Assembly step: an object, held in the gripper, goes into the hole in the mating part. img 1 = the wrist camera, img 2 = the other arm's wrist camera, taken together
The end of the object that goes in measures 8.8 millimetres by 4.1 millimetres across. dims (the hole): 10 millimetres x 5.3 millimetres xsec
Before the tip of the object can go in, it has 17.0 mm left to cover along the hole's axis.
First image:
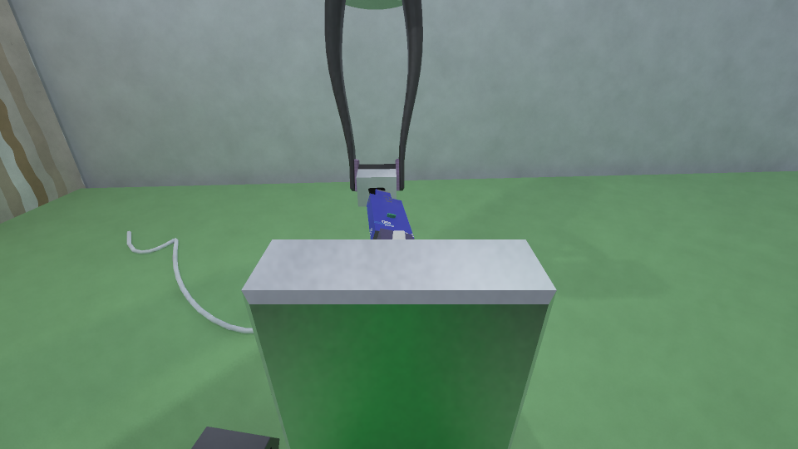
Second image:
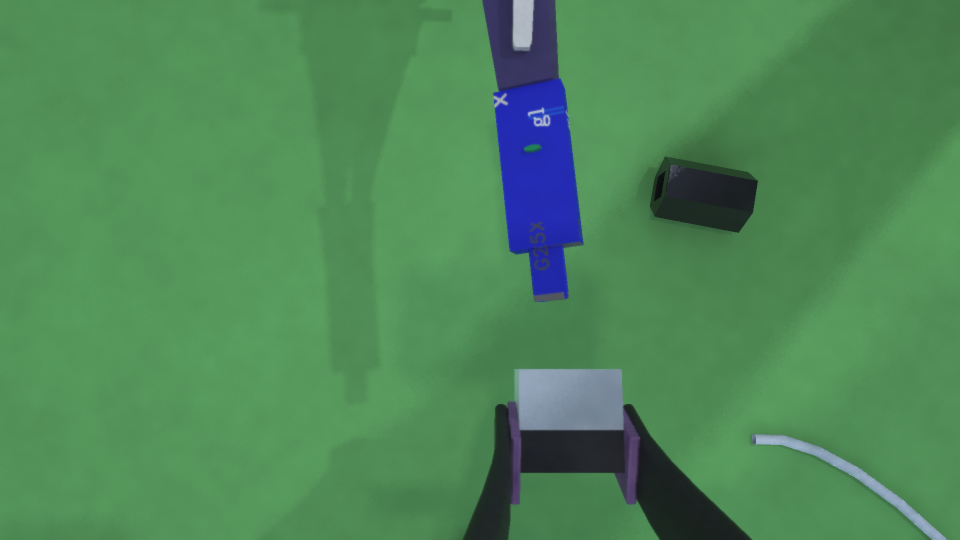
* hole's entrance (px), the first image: (376, 192)
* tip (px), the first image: (381, 193)
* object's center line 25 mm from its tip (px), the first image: (386, 212)
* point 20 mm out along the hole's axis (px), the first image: (376, 206)
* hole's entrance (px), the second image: (564, 369)
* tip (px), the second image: (552, 300)
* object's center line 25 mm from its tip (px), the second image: (541, 202)
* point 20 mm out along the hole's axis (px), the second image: (562, 291)
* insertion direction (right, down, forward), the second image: [0.00, 0.99, -0.15]
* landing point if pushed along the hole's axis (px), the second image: (553, 369)
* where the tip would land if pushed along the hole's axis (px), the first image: (382, 182)

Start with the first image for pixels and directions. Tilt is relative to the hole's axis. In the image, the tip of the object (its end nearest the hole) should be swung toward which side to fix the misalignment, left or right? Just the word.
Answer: right

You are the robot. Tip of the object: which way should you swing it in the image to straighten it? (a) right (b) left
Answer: a

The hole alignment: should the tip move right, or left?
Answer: left

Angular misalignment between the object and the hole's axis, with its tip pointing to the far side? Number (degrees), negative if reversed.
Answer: 2

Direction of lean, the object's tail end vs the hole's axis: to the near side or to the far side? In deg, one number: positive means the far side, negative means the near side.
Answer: -2

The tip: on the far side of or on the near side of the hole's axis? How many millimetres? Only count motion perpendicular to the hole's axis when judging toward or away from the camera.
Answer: 6.7 mm to the near side

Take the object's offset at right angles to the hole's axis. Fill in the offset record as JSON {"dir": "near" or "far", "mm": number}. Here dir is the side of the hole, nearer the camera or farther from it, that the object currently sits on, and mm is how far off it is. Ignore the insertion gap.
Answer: {"dir": "near", "mm": 6.7}

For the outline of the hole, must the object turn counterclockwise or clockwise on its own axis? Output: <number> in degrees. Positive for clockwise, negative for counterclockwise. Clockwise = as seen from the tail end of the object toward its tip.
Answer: -17

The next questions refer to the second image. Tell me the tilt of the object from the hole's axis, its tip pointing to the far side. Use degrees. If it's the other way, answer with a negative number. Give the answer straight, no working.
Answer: 3

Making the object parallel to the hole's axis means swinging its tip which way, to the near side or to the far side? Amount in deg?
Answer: 3 deg to the near side
